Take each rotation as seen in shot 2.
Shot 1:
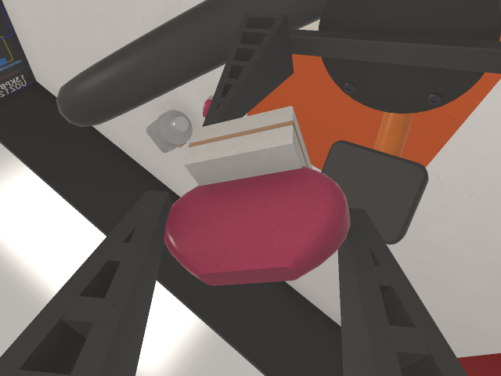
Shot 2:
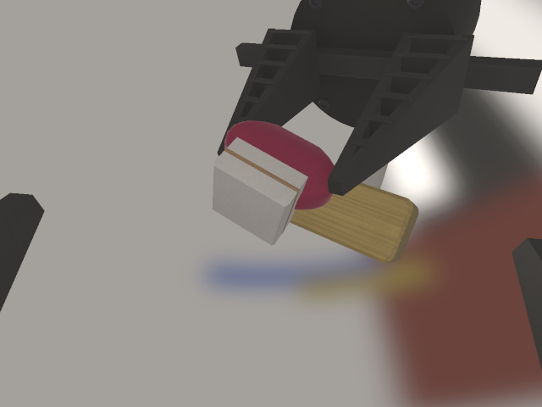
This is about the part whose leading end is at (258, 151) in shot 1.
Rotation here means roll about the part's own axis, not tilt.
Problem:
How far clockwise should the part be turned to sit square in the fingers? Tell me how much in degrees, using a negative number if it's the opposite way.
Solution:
-22
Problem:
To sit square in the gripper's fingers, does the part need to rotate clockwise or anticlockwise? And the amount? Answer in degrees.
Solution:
Anticlockwise, 22°
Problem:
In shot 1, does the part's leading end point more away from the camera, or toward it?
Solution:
Away
